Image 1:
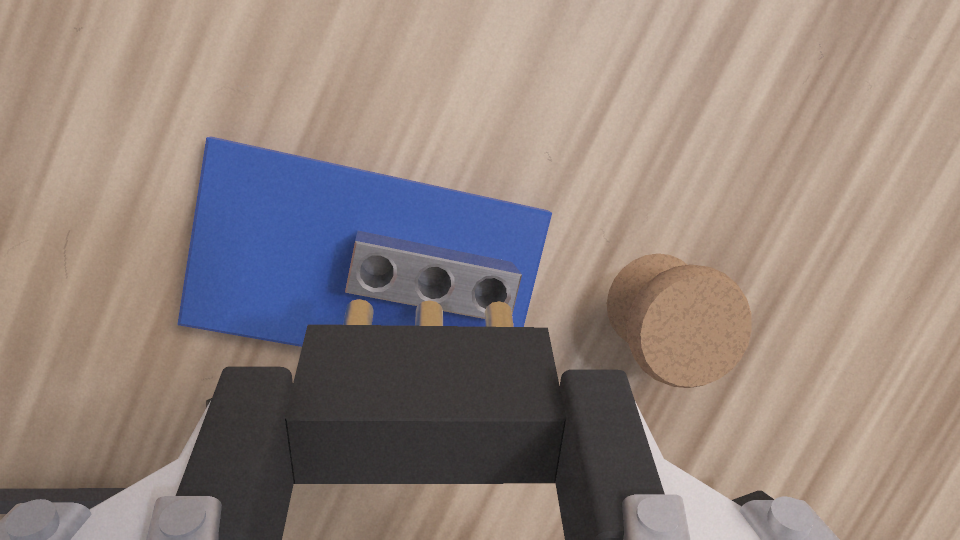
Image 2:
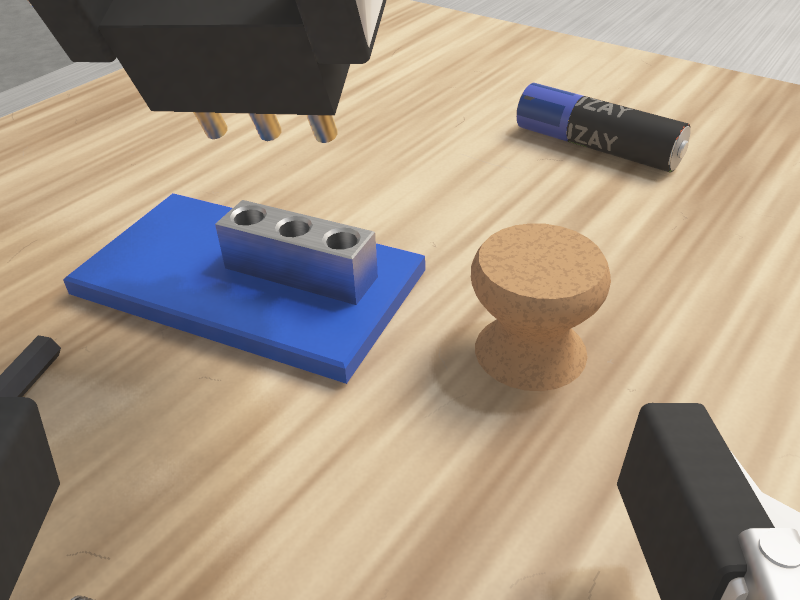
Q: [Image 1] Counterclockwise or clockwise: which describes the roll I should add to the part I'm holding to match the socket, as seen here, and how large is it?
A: Clockwise, 12°.
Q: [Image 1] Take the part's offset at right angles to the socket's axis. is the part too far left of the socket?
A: yes
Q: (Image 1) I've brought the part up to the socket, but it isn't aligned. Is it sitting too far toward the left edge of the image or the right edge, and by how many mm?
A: The left edge, 2 mm
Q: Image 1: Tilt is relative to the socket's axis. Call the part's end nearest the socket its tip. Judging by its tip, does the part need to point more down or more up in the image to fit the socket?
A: down
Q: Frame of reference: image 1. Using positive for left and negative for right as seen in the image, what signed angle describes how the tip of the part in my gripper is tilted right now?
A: -4°
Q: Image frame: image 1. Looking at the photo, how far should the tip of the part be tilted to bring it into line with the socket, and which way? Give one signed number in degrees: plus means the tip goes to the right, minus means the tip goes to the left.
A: -4°
